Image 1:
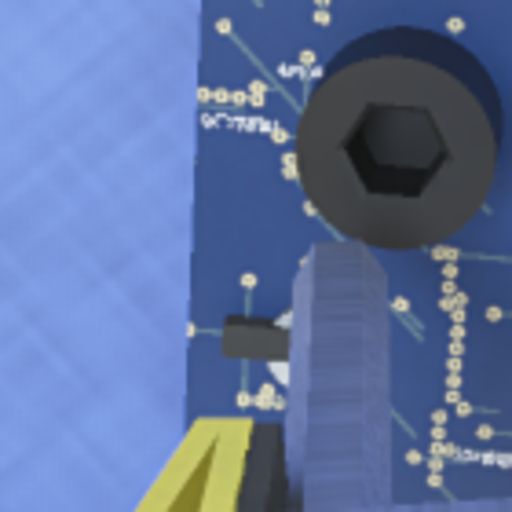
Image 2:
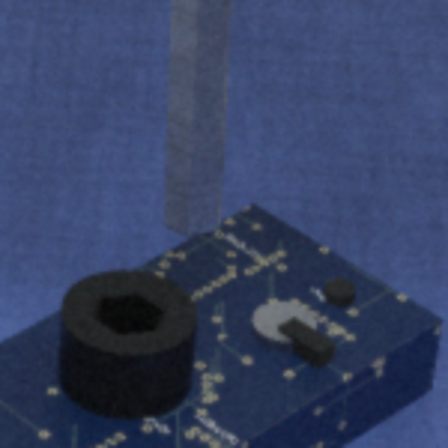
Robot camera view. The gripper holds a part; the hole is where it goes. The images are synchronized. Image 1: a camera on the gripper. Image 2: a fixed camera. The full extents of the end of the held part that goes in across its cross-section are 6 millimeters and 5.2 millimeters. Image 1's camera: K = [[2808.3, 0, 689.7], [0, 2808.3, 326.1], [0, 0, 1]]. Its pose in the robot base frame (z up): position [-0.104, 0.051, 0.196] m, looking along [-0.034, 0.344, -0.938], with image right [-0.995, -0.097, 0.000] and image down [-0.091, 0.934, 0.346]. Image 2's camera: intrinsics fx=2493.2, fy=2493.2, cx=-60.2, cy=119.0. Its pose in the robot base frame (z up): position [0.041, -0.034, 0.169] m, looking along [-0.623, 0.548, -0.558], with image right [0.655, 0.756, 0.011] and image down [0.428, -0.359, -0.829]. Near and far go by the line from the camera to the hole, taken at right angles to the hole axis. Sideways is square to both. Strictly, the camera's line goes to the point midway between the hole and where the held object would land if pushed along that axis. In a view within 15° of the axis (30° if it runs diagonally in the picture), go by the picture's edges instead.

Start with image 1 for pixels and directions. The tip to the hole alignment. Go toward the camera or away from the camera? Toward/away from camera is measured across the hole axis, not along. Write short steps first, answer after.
Image 1: tip at (340, 276), hole at (394, 154)
Image 2: tip at (192, 224), hole at (129, 311)
Let g be the gap along the axis, d the offset away from image 1's camera, and s the offset to the right in image 1
s ≈ -0.7 mm
In image 1 it looks 8.5 mm out along the axis: 0.3 g + 0.95 d + 0.01 s = 8.5
In image 2 it looks 8.7 mm out along the axis: 0.79 g + 0.33 d + 0.52 s = 8.7
Solving: g = 8.9 mm, d = 6.1 mm
Answer: Toward
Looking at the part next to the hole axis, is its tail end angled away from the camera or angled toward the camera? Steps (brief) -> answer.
Tip at (340, 276)
30 mm back along its center line: (336, 500)
If it were straight, that would be at (275, 460)
The difference has a component of 20.7 px away from the camera
At about 16.94 px/mm, that's 20.7 / 16.94 = 1.2 mm
Its tail end leans asin(1.2 / 30) = 2° that way, so its tip points toward the camera
Answer: Away
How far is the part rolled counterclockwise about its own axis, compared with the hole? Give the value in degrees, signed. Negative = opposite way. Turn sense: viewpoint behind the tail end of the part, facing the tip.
7
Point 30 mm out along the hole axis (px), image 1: (342, 309)
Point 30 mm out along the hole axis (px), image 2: (146, 50)
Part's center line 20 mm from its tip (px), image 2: (200, 34)
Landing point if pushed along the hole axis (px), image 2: (185, 299)
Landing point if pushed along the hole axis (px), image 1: (356, 231)
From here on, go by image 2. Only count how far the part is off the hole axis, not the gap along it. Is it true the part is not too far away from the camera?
No
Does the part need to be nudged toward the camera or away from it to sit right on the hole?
Toward it
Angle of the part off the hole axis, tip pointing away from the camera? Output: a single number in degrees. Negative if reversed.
-7
